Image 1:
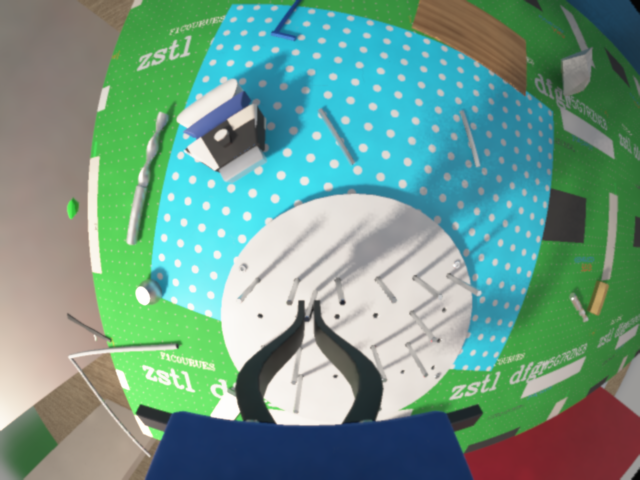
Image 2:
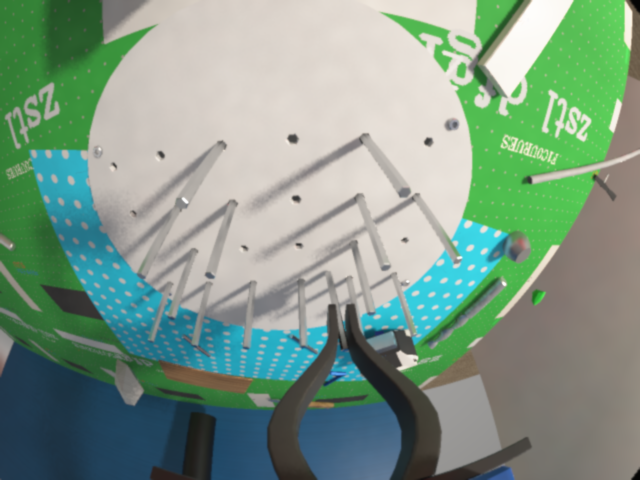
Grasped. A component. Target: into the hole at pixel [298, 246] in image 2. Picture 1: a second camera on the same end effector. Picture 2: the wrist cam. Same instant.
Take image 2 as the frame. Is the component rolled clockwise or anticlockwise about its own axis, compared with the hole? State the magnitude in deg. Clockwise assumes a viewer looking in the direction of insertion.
Can't tell exactly from this view: somewhere between 17° clockwise and 24° anticlockwise. I'd look again from closer, or from another side.
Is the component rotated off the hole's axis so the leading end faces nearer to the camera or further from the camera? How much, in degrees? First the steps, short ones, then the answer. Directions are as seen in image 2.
Leading end at [328, 272]
30 mm back along its center line: [338, 317]
If it were straight, that would be at [334, 316]
The difference has a component of 0.7 px further from the camera
At about 1.0 px/mm, that's 0.7 / 1.0 = 0.7 mm
Its back end leans asin(0.7 / 30) = 1° that way, so its leading end points nearer to the camera
Final answer: Nearer, 1°
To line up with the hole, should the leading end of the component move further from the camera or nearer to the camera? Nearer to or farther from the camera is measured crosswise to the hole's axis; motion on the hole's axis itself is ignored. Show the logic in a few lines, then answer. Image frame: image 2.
Image 2: leading end at [328, 272], hole at [298, 246]
Image 1: leading end at [315, 292], hole at [337, 316]
Let g be the gap along the axis, d the offset away from image 2's camera, and s the offset to the right in image 2
s ≈ 15.0 mm
In image 2 it looks 15.9 mm out along the axis: 0.68 g + 0.73 d - 0.06 s = 15.9
In image 1 it looks -19.9 mm out along the axis: 0.42 g - 0.9 d - 0.07 s = -19.9
Solving: g = 1.5 mm, d = 21.6 mm
Final answer: Nearer
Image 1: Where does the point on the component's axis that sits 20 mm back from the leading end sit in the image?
[312, 301]
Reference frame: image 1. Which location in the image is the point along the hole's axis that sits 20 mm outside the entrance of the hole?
[339, 328]
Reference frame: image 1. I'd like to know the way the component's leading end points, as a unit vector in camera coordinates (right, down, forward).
[0.11, -0.11, 0.99]
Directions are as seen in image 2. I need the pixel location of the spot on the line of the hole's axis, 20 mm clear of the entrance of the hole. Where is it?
[299, 275]
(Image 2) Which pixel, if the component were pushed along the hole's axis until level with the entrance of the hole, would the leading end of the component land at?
[328, 270]
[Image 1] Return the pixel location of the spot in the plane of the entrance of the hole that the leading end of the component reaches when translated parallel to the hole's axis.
[315, 291]
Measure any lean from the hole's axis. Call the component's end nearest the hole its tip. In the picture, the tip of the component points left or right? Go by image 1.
right
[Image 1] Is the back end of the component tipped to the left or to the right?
left
